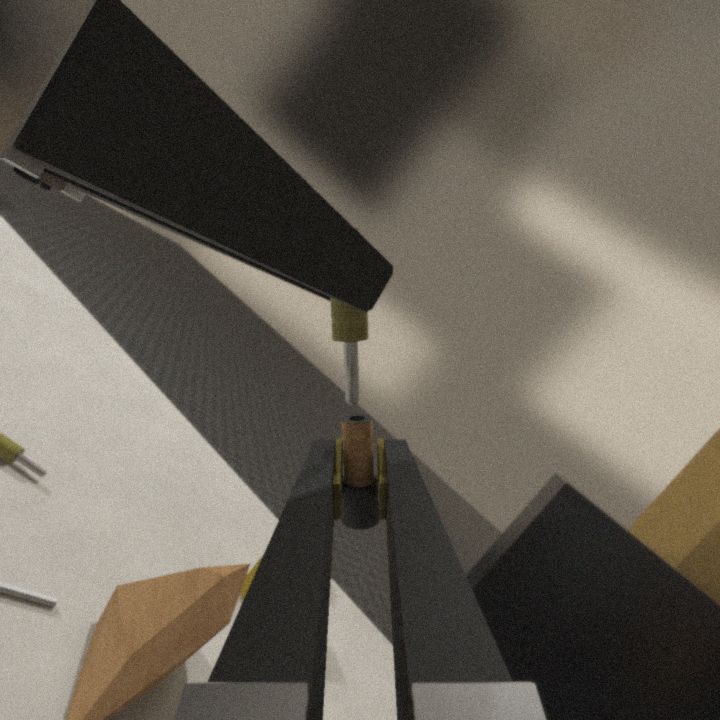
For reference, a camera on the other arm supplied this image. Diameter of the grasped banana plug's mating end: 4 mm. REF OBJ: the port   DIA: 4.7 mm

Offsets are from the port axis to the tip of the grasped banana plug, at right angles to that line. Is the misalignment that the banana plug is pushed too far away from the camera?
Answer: No

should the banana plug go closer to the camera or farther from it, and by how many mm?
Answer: farther from the camera, 1.7 mm

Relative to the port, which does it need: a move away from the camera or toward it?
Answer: away

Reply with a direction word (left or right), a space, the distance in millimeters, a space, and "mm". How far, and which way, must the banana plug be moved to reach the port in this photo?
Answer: right 1.0 mm
